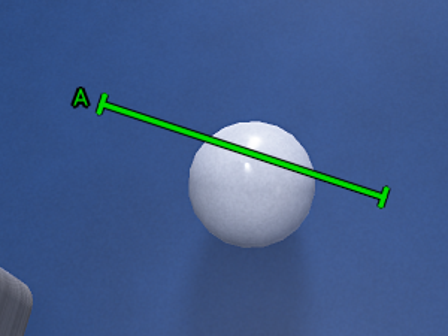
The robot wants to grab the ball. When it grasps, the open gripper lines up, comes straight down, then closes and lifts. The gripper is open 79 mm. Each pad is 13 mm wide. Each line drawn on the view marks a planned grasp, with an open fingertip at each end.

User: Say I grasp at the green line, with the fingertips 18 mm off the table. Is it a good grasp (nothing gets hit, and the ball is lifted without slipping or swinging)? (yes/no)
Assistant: yes
